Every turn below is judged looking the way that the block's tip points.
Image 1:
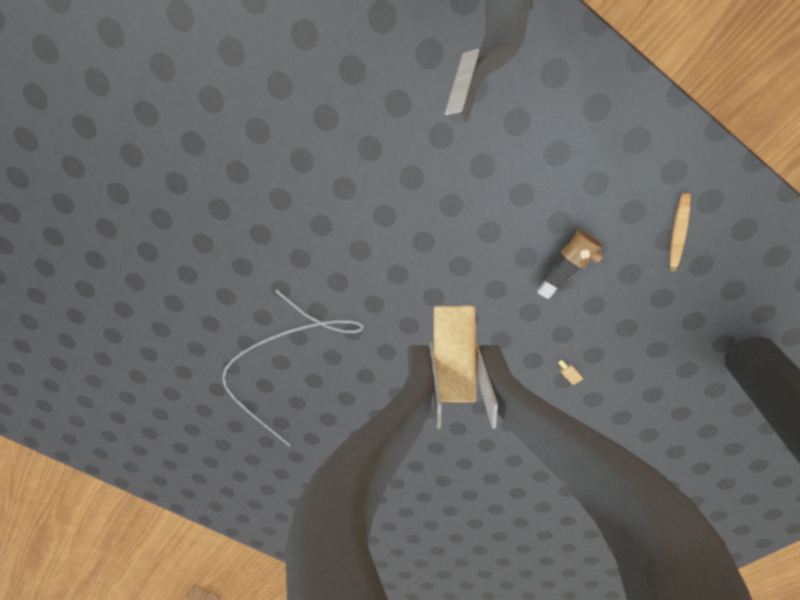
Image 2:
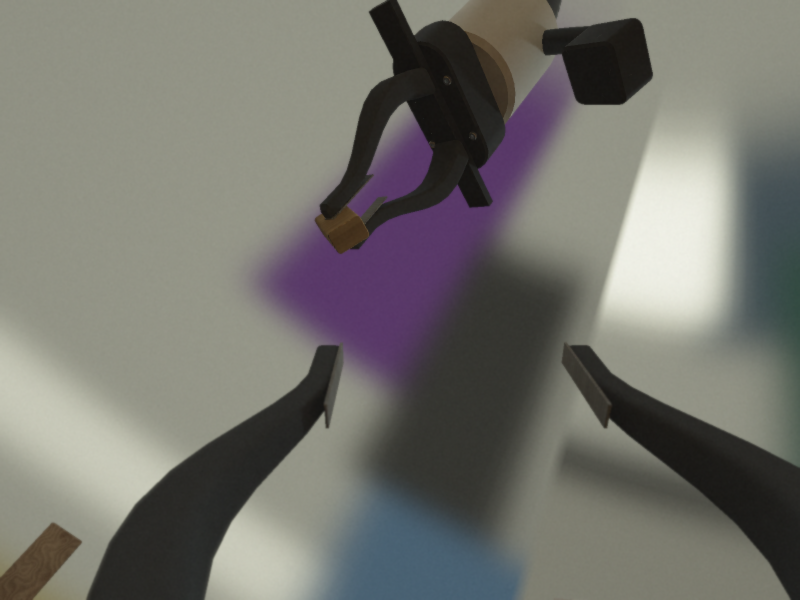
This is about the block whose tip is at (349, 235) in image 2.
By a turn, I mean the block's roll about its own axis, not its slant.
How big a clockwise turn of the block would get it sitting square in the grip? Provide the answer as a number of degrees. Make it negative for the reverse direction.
5
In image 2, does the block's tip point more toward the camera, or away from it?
toward
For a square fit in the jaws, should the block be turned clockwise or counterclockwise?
clockwise
